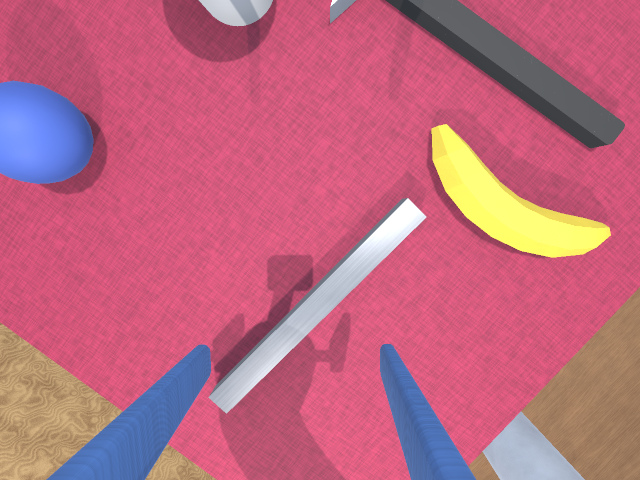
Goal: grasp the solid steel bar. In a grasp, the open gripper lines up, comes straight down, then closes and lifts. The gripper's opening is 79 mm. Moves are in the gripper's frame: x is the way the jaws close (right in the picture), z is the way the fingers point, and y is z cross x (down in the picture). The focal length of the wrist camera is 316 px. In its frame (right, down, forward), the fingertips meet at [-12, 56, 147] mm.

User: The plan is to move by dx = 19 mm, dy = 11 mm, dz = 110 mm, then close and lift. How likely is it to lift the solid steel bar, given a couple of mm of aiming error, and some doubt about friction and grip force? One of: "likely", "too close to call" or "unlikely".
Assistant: unlikely
